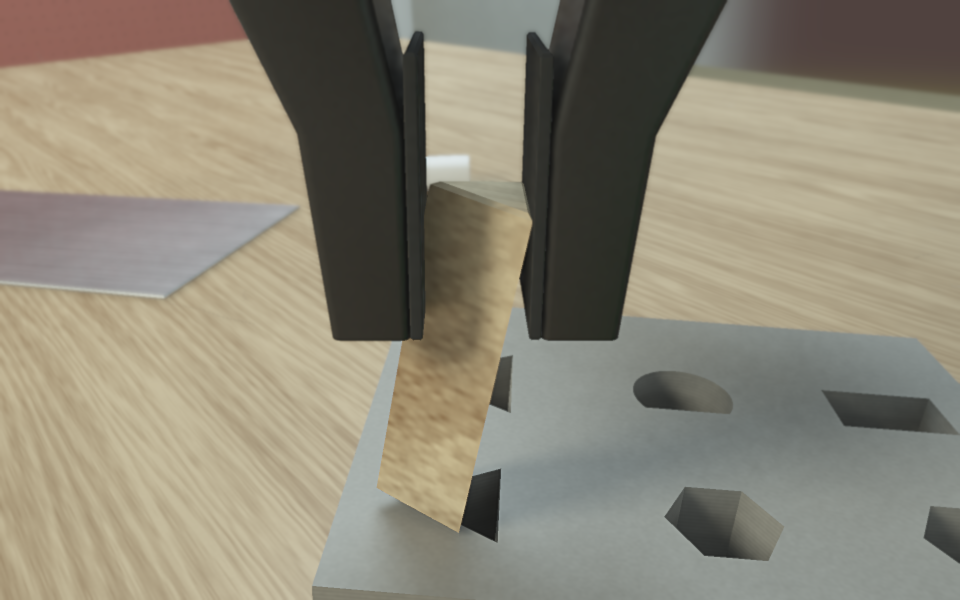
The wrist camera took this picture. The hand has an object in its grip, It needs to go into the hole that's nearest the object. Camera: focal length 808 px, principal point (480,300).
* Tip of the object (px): (431,498)
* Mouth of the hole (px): (466,500)
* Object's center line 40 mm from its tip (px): (491,213)
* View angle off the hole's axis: 51.1 degrees

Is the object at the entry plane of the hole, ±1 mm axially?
Yes
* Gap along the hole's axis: 1 mm
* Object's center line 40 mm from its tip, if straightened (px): (443,205)
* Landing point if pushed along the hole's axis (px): (430,502)

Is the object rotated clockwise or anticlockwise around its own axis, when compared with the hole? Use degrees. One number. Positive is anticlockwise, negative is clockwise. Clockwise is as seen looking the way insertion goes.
4.3

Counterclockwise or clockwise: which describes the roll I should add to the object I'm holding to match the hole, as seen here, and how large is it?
Clockwise, 4.3°.

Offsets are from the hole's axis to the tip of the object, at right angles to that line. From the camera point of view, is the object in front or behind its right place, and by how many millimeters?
In front, 1 mm

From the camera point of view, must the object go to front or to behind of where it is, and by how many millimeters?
To behind, 1 mm

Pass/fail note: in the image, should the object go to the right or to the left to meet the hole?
To the right

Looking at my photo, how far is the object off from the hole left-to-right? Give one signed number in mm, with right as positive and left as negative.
-5 mm

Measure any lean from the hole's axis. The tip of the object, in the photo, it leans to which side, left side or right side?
left

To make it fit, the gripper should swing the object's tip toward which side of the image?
Right
